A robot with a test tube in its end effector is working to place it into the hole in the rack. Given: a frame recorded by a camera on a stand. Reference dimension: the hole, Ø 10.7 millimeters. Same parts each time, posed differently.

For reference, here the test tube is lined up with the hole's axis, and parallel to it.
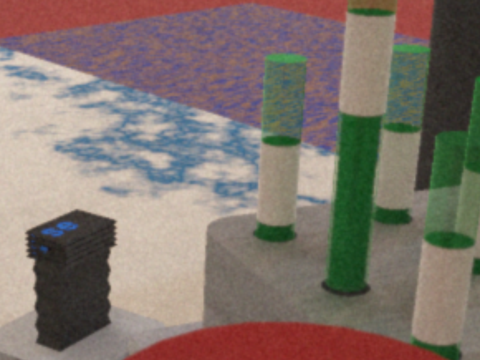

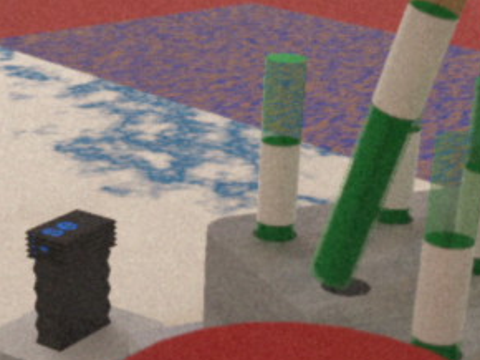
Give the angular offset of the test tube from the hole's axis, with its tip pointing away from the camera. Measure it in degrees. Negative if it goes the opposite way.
5
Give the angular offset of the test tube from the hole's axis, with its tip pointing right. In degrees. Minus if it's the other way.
-14
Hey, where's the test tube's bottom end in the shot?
[329, 276]
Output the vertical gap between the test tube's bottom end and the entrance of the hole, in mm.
6.3 mm

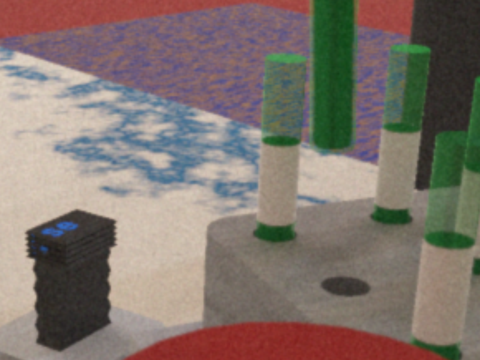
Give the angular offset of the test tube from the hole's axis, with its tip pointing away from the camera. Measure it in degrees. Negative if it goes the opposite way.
-1
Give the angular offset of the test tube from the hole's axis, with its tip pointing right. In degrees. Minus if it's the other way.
4
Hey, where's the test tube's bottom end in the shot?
[332, 148]
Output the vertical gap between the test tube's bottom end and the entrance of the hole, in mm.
30.1 mm

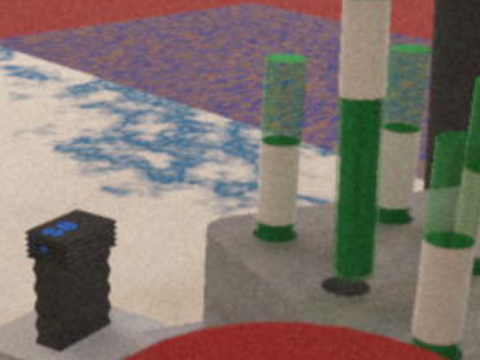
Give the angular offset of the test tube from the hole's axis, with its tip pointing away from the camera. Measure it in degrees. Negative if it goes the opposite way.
-5
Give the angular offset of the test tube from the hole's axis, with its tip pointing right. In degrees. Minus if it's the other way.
3
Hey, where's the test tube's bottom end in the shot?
[353, 275]
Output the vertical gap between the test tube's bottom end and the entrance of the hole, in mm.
2.8 mm

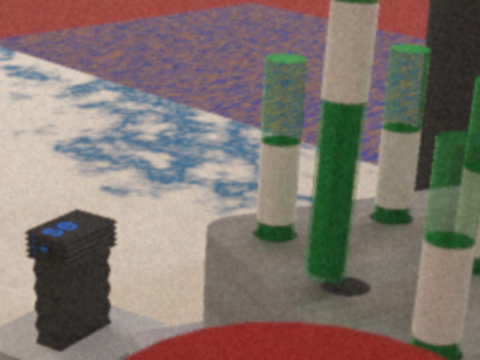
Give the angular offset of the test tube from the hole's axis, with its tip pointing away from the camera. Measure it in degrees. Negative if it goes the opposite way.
-3
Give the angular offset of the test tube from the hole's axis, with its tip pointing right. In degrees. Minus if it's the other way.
-1
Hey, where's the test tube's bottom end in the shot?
[325, 276]
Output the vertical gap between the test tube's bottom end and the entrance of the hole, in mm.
2.3 mm

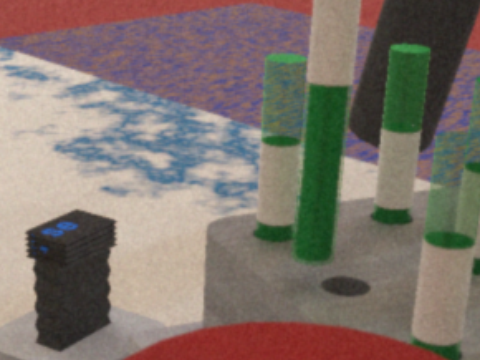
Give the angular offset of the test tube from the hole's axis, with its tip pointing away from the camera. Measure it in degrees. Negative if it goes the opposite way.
-6
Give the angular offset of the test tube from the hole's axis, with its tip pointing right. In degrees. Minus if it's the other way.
-1
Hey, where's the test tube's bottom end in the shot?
[312, 260]
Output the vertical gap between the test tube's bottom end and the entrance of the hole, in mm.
4.3 mm

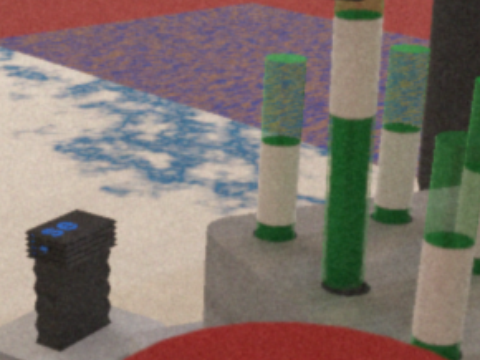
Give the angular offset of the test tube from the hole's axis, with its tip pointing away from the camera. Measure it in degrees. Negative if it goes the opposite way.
4
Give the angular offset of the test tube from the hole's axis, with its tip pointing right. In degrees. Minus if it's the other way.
2
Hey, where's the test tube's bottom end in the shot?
[342, 280]
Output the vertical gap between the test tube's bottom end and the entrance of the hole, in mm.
0.5 mm
